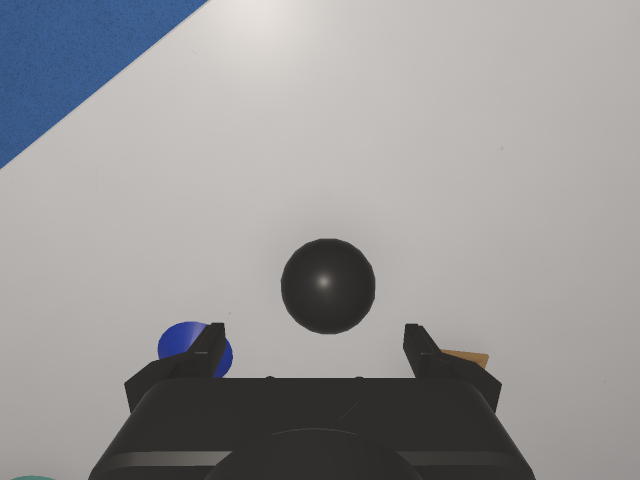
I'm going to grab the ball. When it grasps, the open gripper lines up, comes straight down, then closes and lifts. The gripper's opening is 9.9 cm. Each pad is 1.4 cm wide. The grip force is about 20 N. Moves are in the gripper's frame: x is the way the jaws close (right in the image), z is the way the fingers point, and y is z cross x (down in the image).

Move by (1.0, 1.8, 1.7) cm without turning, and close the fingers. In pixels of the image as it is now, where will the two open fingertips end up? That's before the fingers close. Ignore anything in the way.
(252, 343) and (409, 344)

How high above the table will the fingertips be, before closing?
5.0 cm

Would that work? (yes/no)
no

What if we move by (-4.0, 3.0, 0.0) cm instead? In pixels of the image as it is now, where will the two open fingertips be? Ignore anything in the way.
(160, 379) and (330, 380)

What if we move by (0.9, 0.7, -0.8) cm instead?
(240, 356) and (424, 356)

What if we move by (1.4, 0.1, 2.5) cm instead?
(259, 313) and (414, 314)

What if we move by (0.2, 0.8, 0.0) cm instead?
(230, 346) and (406, 347)

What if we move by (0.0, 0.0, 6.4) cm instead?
(250, 284) and (380, 285)

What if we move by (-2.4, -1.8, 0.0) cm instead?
(177, 305) and (362, 306)

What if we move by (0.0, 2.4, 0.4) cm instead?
(231, 365) and (397, 366)
